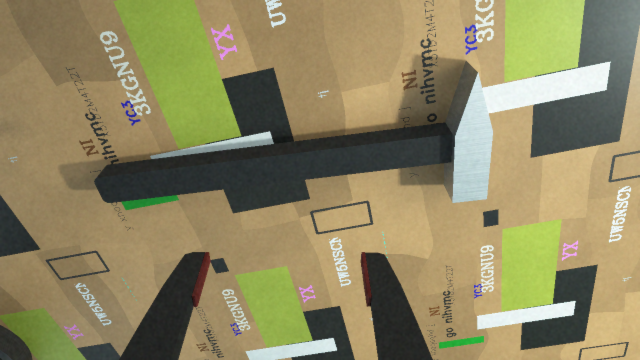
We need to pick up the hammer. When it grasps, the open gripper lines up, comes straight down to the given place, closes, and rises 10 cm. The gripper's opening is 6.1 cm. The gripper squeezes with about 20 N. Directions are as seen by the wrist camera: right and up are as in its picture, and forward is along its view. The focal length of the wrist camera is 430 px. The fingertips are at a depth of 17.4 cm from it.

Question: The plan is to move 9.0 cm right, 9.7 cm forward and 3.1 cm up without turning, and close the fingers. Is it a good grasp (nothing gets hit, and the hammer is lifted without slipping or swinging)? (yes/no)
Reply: yes
